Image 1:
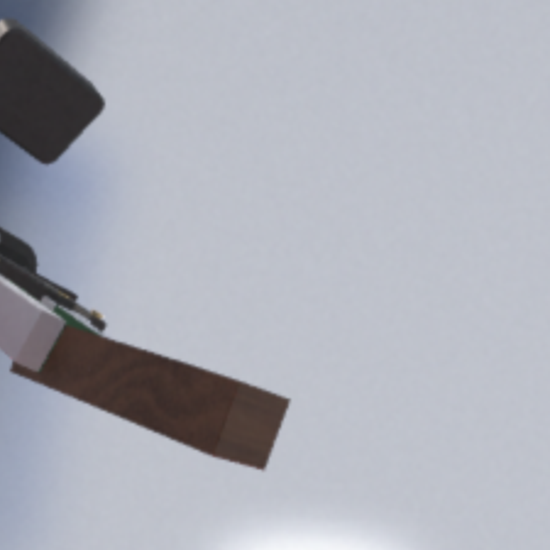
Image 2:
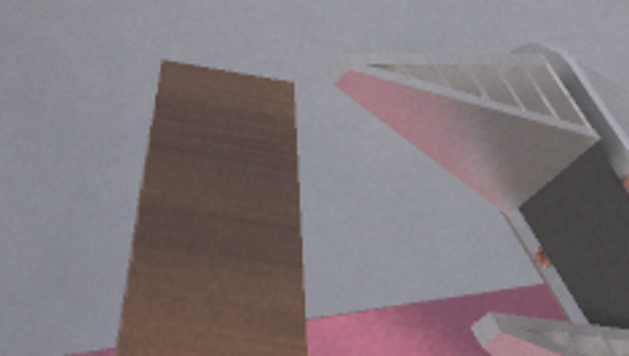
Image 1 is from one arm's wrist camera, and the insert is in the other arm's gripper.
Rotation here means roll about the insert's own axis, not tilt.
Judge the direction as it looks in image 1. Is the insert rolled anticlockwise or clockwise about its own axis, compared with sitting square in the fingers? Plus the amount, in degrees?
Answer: Anticlockwise, 6 deg

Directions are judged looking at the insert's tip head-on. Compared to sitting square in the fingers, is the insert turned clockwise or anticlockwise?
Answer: Anticlockwise

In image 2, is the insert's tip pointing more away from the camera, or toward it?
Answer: Away
